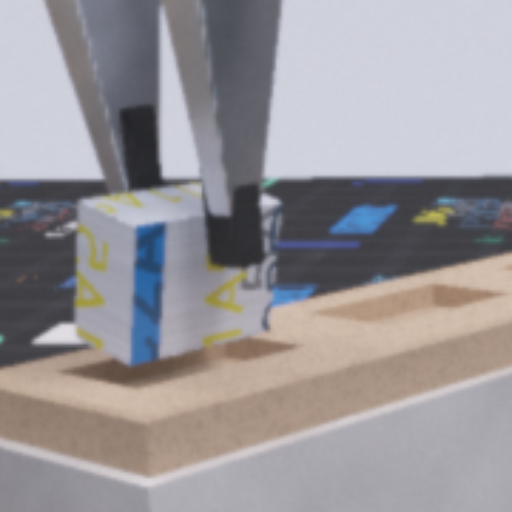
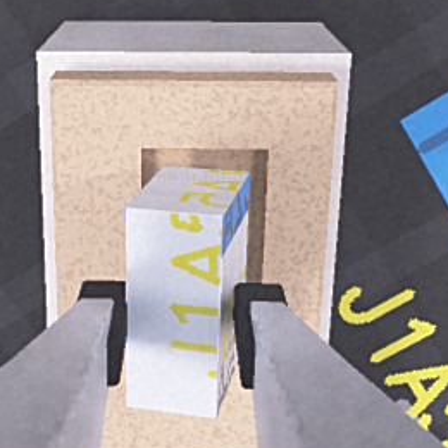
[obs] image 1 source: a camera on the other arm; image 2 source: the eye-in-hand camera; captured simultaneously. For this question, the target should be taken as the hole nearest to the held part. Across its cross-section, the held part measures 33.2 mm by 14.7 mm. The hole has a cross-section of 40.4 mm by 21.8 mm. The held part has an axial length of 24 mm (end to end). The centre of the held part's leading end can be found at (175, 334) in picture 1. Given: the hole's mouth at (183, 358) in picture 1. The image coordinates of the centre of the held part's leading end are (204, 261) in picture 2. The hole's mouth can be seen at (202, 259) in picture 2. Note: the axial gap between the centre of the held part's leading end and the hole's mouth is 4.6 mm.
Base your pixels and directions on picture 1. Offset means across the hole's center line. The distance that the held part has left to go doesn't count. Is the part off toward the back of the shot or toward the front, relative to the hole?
Toward the front

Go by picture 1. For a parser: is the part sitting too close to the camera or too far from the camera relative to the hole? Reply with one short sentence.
It is too close to the camera.

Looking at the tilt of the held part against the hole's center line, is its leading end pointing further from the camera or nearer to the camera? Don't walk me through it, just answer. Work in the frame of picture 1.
further

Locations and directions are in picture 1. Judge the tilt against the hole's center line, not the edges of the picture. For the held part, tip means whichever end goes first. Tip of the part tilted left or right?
Left

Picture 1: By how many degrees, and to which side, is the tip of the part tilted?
8° to the left
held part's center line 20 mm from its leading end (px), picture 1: (181, 225)
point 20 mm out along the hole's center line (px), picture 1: (174, 246)
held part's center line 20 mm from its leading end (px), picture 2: (178, 305)
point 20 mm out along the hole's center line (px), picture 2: (203, 303)
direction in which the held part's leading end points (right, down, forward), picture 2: [0.26, -0.35, 0.90]
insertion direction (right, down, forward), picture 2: [0.05, -0.37, 0.93]
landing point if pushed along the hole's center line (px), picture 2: (203, 252)
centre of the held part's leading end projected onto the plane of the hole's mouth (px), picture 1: (177, 359)

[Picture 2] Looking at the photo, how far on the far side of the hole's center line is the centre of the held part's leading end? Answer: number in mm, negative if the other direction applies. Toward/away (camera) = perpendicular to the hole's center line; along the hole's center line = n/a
-1.2

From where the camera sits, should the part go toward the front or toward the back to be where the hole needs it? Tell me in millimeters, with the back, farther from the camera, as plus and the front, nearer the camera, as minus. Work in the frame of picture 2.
+1.2 mm
